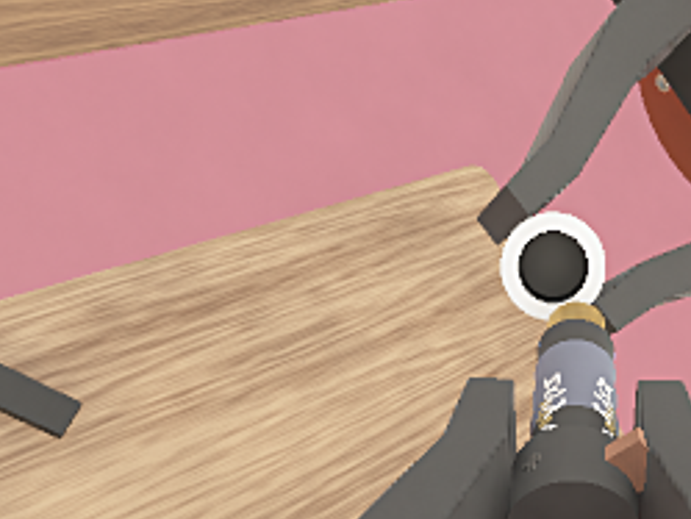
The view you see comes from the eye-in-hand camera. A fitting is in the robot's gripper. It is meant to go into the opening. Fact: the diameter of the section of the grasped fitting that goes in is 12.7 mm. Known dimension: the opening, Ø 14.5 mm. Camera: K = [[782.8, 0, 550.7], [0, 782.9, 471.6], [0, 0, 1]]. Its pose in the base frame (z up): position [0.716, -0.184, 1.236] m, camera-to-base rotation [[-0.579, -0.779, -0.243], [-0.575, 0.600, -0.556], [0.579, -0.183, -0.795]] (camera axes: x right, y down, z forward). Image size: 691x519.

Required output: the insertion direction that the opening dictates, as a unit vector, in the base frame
[0.00, -0.71, -0.70]
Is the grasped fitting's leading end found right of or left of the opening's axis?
right
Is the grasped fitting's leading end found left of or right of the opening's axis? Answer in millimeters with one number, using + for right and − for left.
5.0
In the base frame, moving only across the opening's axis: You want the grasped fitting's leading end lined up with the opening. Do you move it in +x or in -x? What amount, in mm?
12.9 mm +x
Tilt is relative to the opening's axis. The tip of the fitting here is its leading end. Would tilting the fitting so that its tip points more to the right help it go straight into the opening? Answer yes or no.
no
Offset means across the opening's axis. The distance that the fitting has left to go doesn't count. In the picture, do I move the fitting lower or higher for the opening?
Move it higher in the picture.
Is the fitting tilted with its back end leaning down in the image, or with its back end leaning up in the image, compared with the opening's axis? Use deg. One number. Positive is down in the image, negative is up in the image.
22
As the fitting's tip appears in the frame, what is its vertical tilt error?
Tip tilted up
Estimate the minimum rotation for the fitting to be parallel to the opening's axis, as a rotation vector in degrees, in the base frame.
[14, 12, -12]
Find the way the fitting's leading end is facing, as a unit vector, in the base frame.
[0.28, -0.83, -0.48]
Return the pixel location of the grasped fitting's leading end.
[576, 326]
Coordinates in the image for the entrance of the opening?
[553, 267]
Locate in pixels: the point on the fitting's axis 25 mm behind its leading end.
[575, 390]
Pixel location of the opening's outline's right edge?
[586, 267]
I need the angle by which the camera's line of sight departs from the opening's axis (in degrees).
3
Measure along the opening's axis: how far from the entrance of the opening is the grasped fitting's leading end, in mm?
Can't tell exactly when looking along the axis: about 0 to 10 mm. A side view would help.
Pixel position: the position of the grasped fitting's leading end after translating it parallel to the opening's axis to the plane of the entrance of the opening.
[575, 324]
